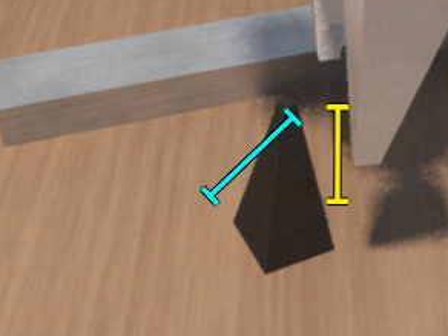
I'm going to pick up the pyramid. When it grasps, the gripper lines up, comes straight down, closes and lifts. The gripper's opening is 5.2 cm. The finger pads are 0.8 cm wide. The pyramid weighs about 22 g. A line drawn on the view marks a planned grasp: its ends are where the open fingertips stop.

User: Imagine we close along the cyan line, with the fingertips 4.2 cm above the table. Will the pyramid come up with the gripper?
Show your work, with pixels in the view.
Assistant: Open fingertips: (209, 196) and (292, 117)
Way in: clear.
The fingers overlap it by 1.1 cm from their tips.
They meet a corner or a slope.
That's too steep for friction to hold.
Answer: No.
